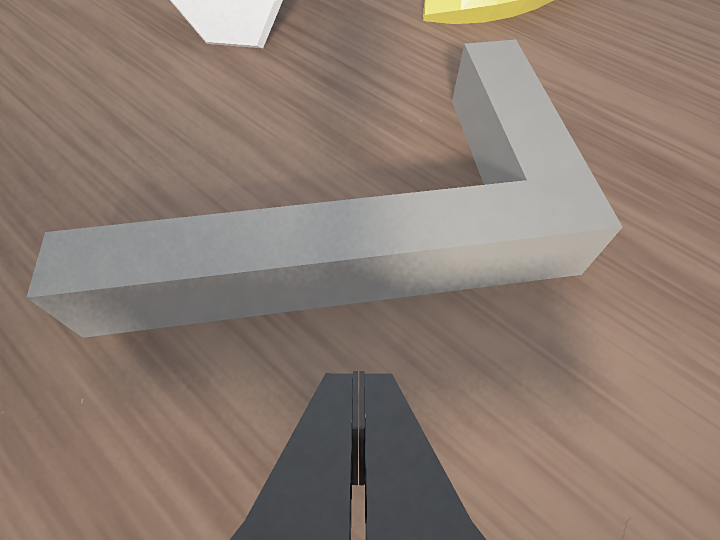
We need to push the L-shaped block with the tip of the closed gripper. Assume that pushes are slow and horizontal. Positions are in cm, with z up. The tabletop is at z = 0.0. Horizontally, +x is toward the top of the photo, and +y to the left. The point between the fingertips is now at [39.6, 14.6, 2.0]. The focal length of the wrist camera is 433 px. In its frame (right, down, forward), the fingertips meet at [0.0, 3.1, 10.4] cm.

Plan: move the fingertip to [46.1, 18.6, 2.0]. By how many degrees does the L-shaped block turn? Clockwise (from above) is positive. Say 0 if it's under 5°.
23
